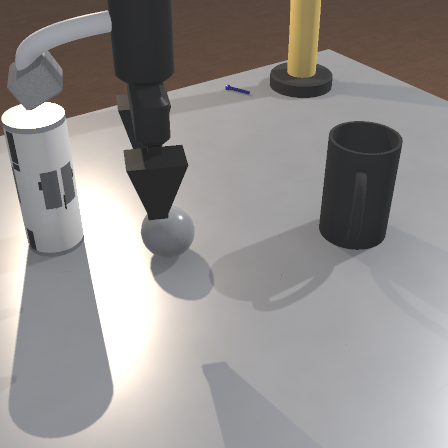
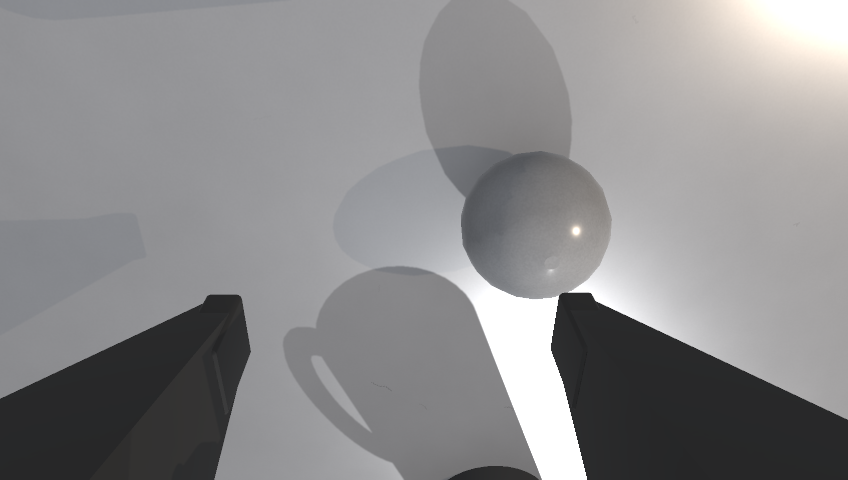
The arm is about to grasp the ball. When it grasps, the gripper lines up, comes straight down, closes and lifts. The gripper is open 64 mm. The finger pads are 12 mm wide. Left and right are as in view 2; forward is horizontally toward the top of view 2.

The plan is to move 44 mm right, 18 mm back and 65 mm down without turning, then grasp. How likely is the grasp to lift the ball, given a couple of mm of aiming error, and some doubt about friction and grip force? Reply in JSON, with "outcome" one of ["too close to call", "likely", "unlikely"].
{"outcome": "too close to call"}
